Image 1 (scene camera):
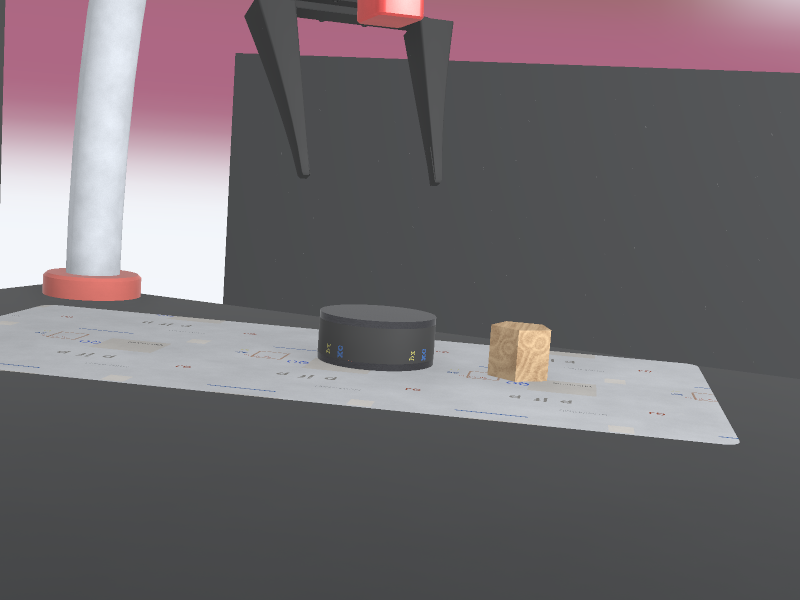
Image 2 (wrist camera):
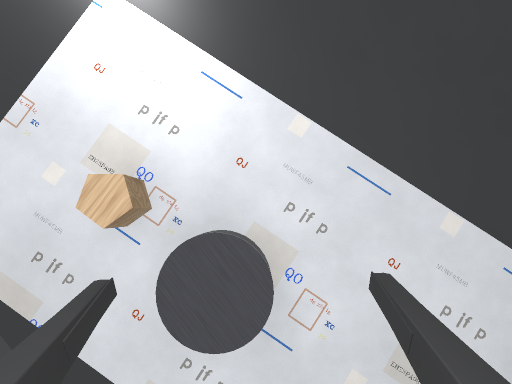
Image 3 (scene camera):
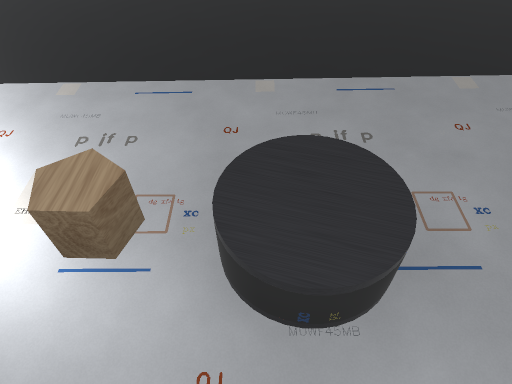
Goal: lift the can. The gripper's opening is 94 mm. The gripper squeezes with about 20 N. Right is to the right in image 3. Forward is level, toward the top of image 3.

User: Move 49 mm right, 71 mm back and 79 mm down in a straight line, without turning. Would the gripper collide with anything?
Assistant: No
